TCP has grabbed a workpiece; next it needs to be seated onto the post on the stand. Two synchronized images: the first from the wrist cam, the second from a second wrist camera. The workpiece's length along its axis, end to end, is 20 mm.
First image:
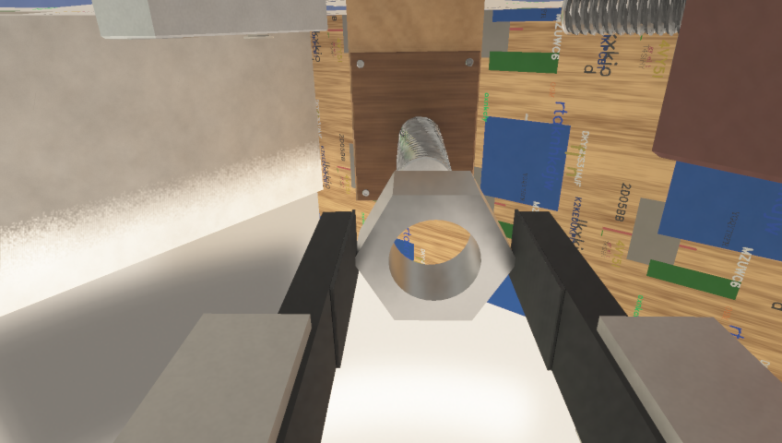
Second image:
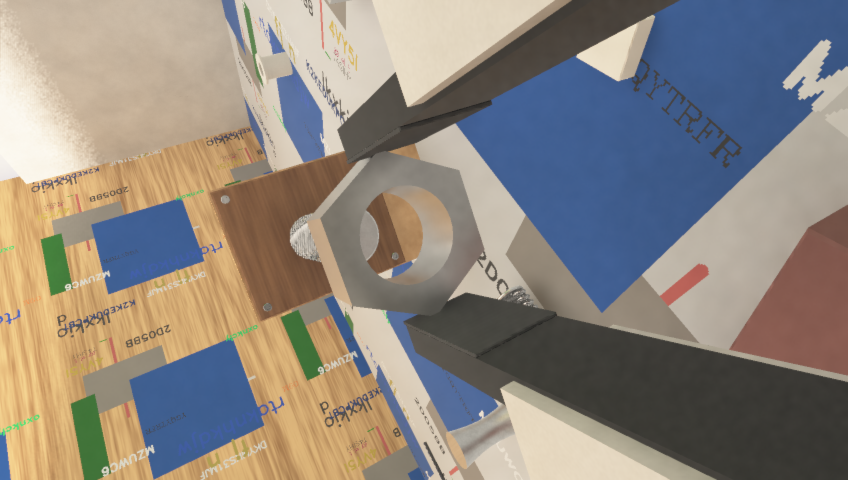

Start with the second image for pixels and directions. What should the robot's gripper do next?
It's lined up and straight, so guide it straight on.
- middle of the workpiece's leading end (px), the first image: [430, 229]
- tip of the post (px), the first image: [425, 185]
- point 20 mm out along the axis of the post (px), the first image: [427, 204]
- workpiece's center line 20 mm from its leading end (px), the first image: [434, 261]
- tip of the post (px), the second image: [349, 235]
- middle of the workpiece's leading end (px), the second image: [383, 235]
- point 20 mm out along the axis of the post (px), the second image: [364, 235]
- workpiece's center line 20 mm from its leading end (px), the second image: [407, 235]
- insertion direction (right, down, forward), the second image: [-0.38, 0.00, 0.92]
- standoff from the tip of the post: 0.041 m
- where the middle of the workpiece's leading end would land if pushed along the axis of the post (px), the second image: [349, 236]
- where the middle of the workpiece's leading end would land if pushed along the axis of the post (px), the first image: [425, 185]
